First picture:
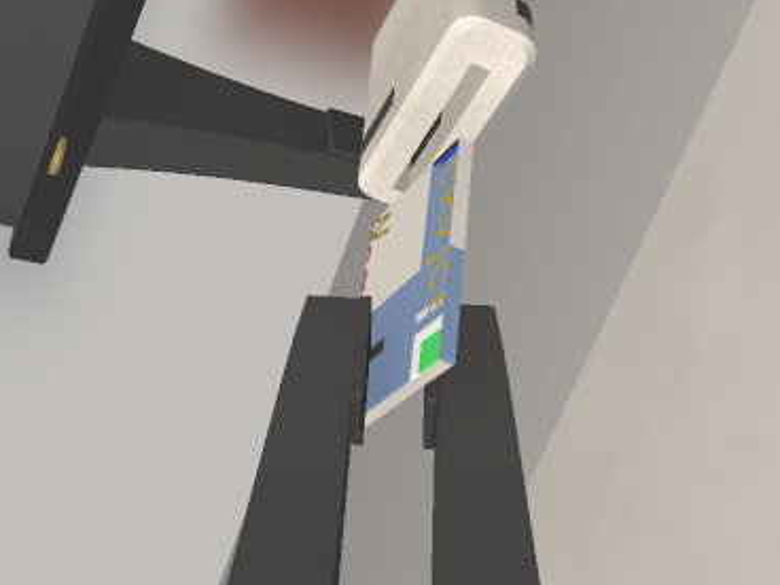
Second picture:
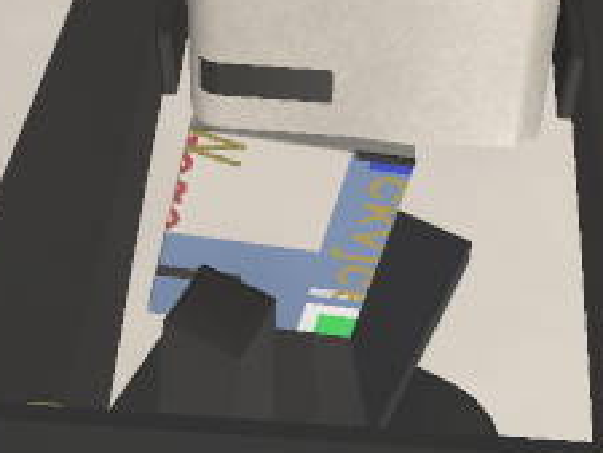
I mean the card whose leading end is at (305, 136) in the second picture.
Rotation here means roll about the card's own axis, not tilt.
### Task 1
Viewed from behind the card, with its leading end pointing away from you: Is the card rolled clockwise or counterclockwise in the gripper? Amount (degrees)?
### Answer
clockwise, 27.5 degrees

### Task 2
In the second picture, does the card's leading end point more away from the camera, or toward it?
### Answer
toward

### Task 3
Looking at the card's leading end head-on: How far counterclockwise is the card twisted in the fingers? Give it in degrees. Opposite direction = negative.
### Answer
27.5
